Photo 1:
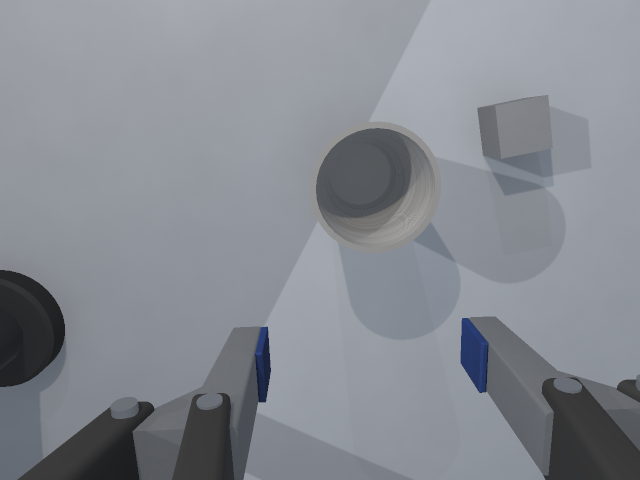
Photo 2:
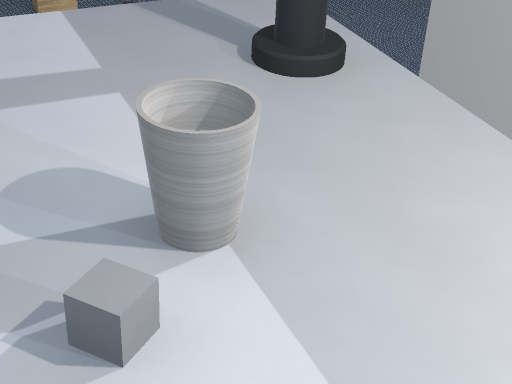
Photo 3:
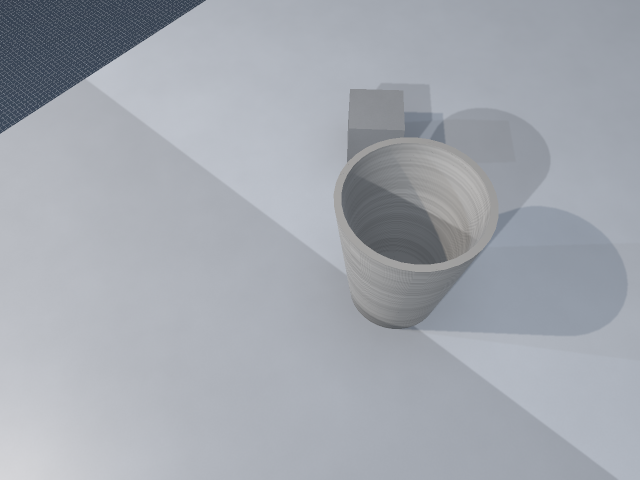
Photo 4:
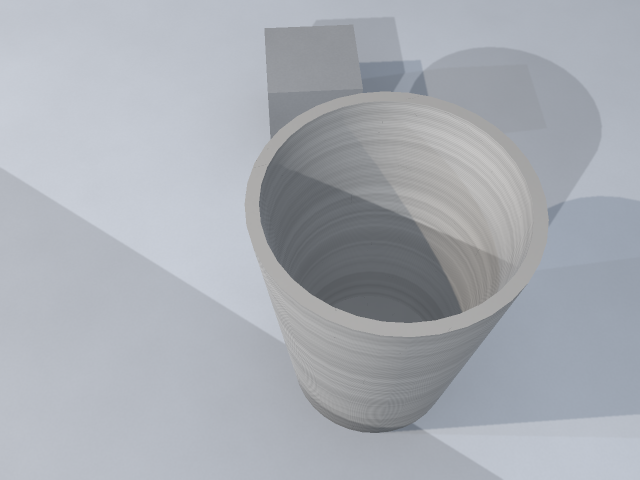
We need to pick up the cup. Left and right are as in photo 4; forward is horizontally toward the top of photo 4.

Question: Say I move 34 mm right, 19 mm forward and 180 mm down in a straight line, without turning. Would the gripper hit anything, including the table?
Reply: No.
